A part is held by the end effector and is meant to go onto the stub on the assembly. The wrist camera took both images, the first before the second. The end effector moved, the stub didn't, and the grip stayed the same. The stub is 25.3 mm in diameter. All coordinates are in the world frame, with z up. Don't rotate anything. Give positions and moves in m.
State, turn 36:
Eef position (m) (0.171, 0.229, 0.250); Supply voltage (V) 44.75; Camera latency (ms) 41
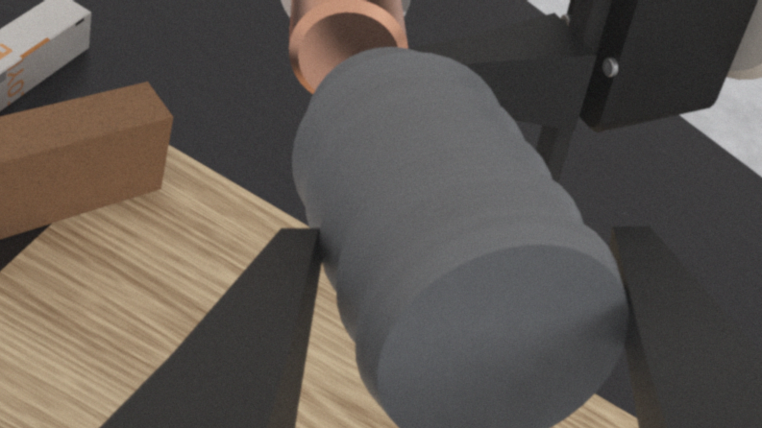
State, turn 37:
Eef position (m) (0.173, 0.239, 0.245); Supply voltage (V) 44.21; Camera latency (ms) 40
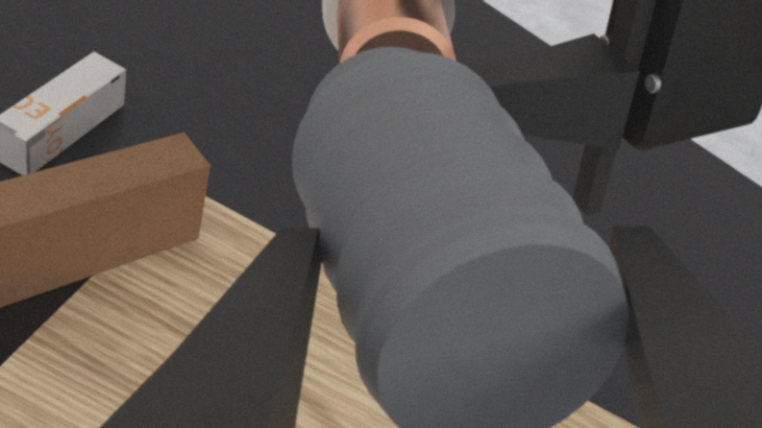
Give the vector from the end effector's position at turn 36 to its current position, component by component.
(0.002, 0.010, -0.005)
